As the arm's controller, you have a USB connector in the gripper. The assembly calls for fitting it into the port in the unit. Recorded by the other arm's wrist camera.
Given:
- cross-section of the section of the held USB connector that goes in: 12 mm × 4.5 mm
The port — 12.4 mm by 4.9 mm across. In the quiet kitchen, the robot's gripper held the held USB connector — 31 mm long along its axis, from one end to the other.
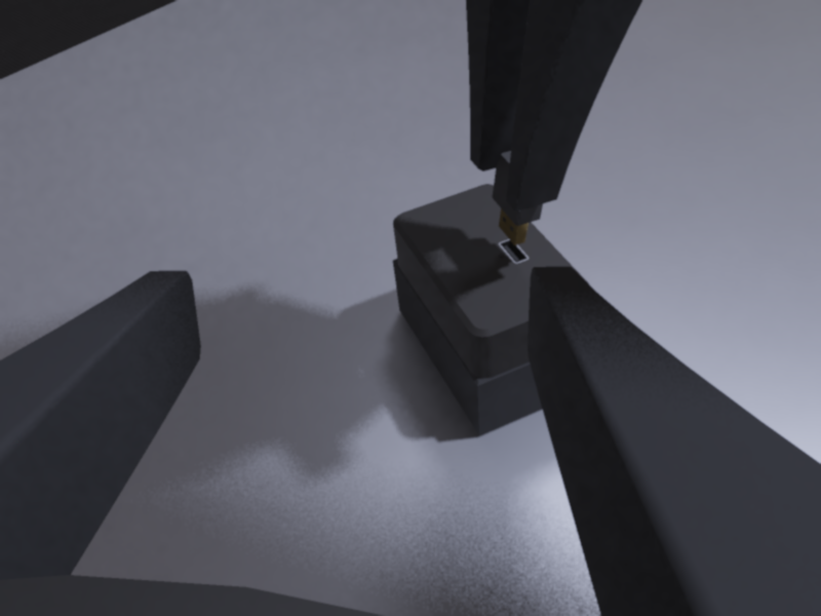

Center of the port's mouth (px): [513, 251]
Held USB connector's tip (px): [511, 234]
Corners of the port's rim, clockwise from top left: [499, 243], [511, 239], [527, 258], [516, 262]
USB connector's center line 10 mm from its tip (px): [514, 213]
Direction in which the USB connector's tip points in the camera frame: [-0.03, 0.69, 0.72]
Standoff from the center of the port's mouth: 9 mm
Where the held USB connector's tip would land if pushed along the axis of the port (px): [511, 253]

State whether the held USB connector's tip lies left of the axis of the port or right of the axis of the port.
Left

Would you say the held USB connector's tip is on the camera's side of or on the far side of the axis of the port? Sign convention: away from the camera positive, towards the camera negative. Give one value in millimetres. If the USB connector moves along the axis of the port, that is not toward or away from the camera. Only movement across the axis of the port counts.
-2

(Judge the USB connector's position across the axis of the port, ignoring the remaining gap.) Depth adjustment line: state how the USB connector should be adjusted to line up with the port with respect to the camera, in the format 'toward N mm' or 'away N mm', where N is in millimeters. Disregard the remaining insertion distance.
away 2 mm

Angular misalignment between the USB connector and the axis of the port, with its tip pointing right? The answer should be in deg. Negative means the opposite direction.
-7

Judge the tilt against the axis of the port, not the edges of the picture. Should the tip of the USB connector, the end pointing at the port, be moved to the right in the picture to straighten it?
Yes
